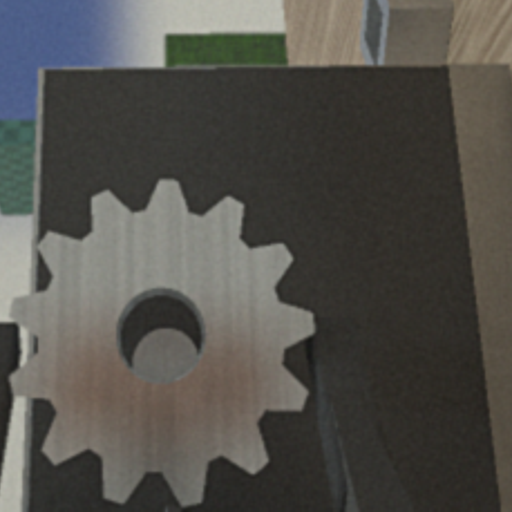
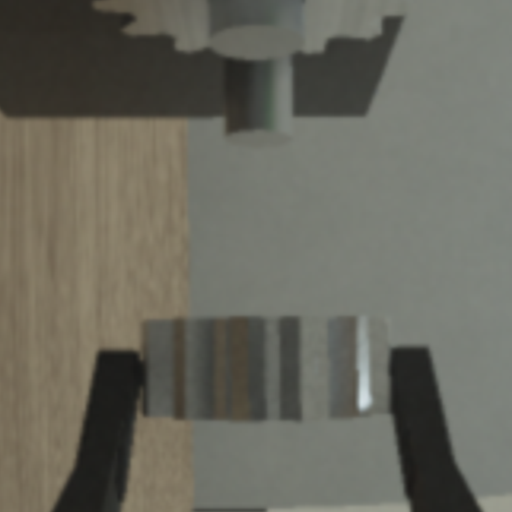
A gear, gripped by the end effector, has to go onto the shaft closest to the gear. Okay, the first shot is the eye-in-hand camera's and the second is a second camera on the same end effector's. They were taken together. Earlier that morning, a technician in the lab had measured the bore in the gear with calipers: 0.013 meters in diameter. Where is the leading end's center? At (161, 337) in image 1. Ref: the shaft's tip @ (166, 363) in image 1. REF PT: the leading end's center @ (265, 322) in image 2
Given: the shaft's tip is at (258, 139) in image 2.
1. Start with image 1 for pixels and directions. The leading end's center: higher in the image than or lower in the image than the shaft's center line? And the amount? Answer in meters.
Higher, 0.0037 m

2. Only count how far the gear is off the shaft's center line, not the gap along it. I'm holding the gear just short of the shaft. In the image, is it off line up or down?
up

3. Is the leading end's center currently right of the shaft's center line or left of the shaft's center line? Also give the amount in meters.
Left, 0.0008 m

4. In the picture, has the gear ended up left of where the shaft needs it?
Yes
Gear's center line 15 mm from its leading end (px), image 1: (161, 335)
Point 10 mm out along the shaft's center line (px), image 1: (166, 363)
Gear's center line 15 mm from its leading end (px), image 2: (266, 406)
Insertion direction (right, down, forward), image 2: [-0.01, -0.94, 0.35]
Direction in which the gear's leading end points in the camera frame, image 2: [-0.01, -0.94, 0.35]
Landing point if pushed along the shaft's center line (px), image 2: (263, 144)
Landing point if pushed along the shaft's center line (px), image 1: (161, 342)
